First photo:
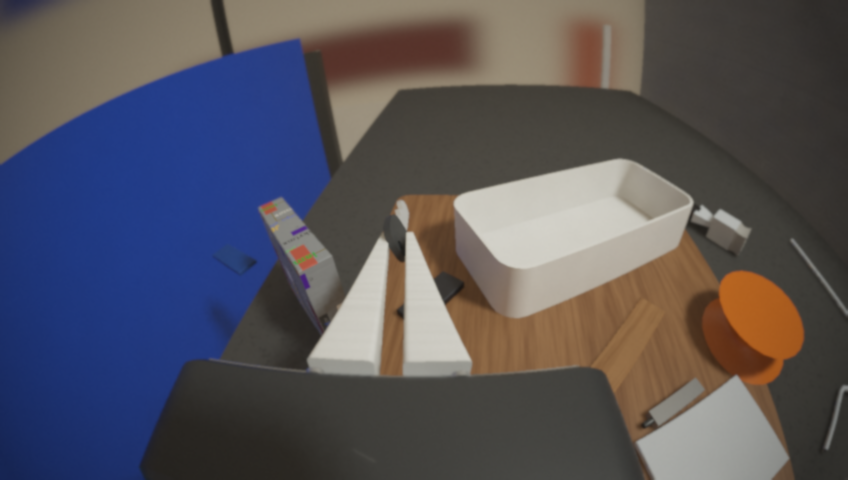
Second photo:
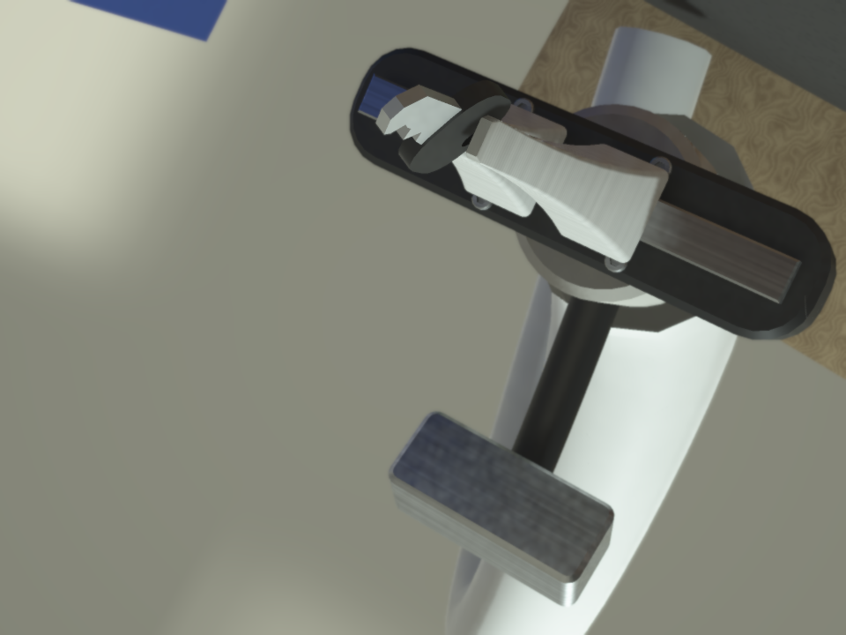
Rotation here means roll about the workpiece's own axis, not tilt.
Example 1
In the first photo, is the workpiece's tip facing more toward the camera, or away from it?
Away

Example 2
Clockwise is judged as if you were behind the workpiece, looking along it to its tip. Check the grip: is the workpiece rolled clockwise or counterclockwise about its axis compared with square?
Counterclockwise
